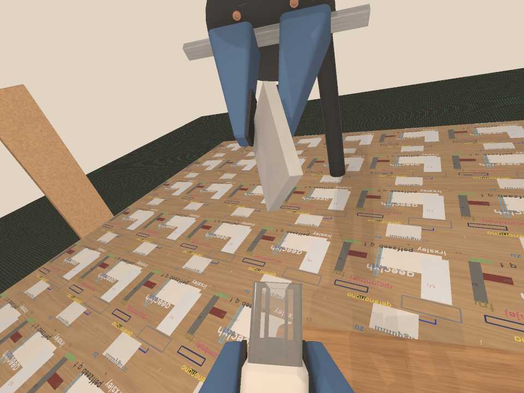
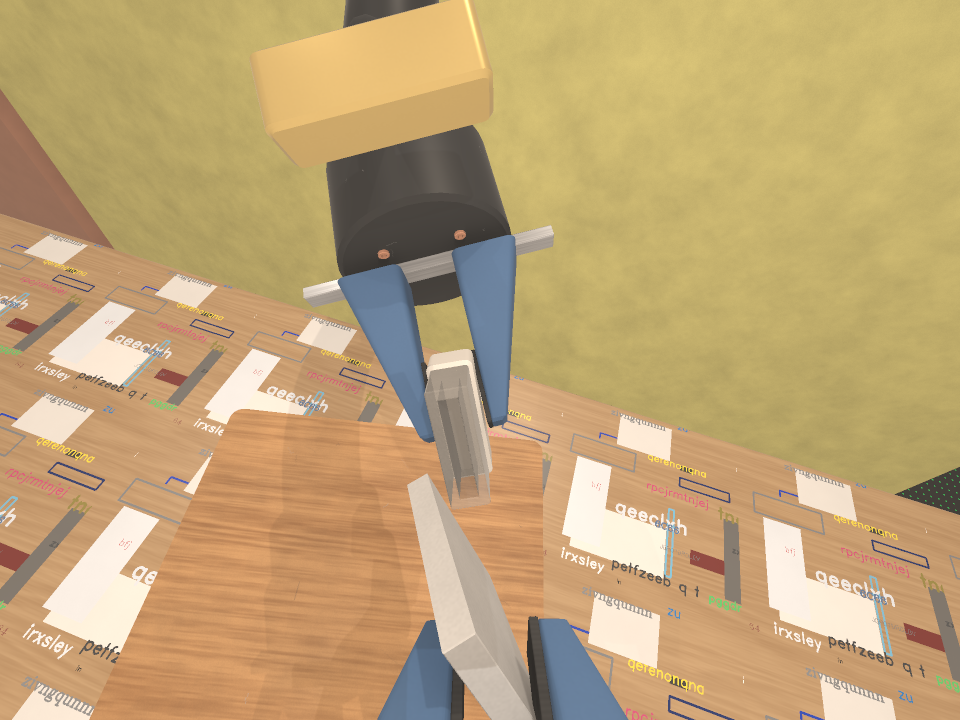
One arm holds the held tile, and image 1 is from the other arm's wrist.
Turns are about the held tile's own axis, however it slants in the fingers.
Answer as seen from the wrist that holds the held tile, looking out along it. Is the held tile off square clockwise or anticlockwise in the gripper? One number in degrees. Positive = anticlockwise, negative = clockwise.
26
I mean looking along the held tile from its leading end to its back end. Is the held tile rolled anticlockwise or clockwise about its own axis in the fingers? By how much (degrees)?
clockwise, 26°
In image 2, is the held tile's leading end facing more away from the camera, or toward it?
away
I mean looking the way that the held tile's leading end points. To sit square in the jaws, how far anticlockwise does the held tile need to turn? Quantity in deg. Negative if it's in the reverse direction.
-26
